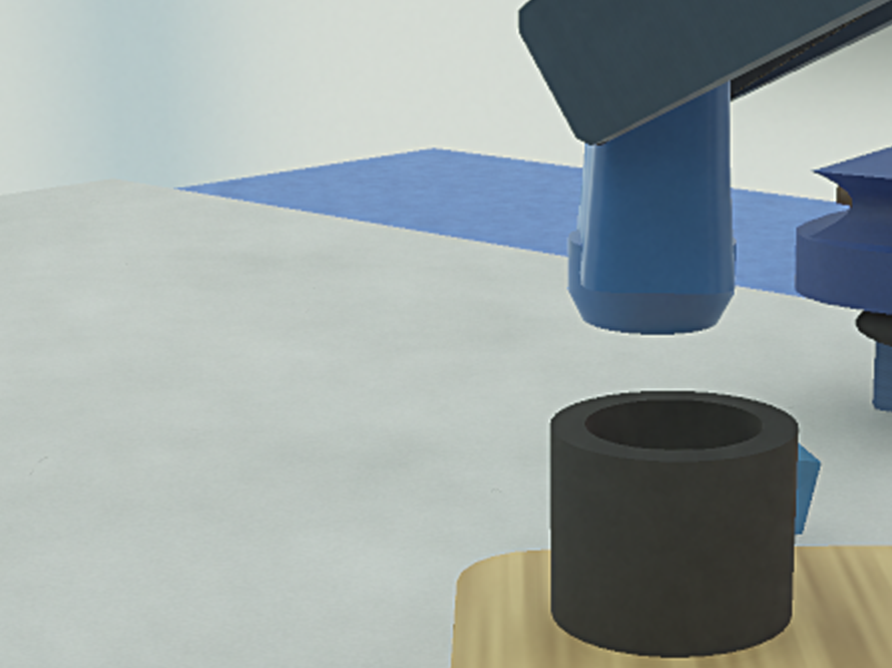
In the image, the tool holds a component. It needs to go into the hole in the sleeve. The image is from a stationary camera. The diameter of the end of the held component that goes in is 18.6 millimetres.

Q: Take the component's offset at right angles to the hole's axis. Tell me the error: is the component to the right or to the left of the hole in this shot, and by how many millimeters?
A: To the left, 2.9 millimeters
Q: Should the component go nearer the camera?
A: Yes
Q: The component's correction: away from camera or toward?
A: Toward the camera.
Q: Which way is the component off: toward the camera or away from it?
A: Away from the camera, 1.2 mm.
